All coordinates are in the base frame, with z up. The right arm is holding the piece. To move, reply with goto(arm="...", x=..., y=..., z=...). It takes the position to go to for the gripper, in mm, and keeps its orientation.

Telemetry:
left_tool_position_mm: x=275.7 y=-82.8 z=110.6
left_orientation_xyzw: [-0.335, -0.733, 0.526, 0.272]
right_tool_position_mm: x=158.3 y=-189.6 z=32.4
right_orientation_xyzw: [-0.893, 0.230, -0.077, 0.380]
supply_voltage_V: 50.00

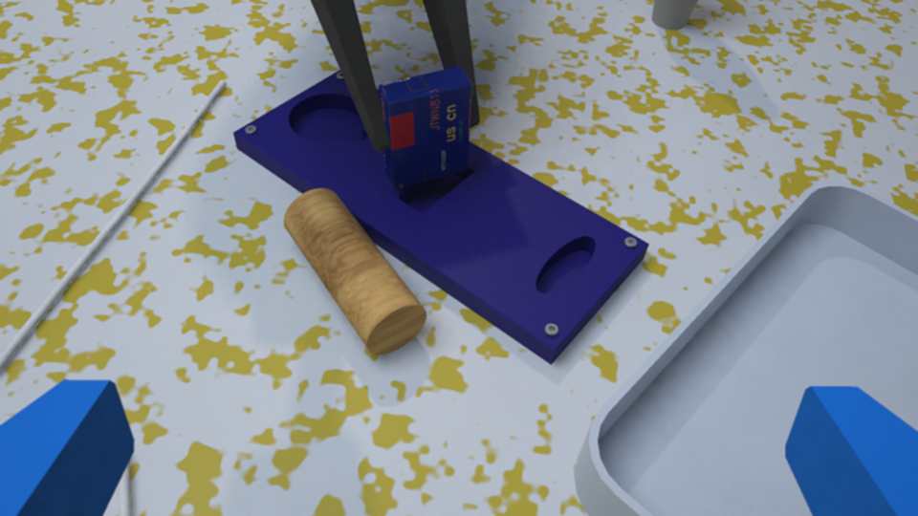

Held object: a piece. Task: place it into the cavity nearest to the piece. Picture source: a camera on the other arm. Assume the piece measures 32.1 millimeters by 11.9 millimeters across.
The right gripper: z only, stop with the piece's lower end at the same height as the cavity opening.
goto(arm="right", x=158.3, y=-189.6, z=28.7)
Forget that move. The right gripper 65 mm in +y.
goto(arm="right", x=158.3, y=-124.6, z=32.4)
